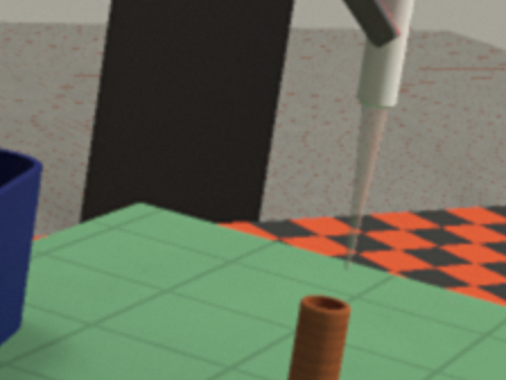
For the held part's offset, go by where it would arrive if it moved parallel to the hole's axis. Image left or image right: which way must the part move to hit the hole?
Image left

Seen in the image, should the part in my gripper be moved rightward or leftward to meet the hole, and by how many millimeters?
Leftward, 3.5 mm

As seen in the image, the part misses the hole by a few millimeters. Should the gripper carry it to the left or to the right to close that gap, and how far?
To the left, 3.5 mm
